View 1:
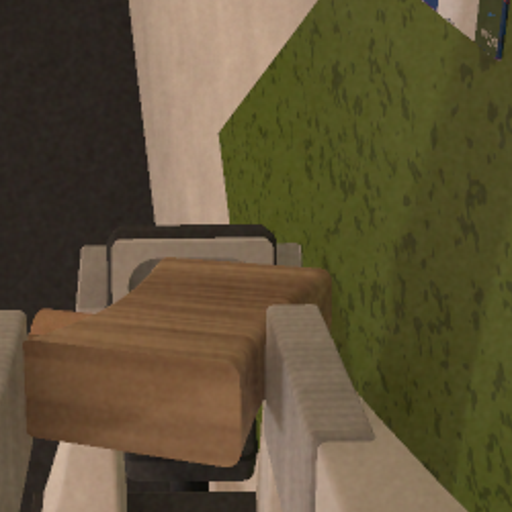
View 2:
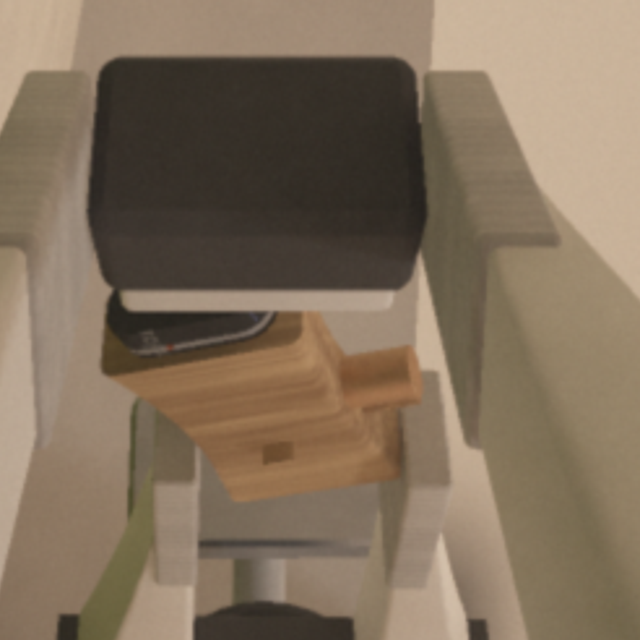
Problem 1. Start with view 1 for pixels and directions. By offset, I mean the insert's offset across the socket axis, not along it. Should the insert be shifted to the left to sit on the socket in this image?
Yes

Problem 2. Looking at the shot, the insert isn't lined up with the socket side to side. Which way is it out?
Right

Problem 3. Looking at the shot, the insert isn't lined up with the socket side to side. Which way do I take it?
Left

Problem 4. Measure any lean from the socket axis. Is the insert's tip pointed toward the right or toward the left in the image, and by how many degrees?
Toward the right, 21°

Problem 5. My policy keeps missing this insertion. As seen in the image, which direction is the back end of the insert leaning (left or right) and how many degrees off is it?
Left, 21 degrees

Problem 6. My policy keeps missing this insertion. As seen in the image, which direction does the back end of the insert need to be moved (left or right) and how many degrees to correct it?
Right, 21 degrees

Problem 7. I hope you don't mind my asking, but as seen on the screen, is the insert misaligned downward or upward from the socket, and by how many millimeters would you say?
Upward, 2.4 mm

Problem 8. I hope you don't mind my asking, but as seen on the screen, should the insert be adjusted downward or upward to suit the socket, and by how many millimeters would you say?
Downward, 2.4 mm

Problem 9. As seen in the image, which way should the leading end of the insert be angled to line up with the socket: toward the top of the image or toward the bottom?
bottom

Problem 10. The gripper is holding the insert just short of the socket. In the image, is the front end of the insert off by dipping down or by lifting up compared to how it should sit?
up

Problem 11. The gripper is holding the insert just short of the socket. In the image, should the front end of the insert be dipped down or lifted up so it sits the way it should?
down
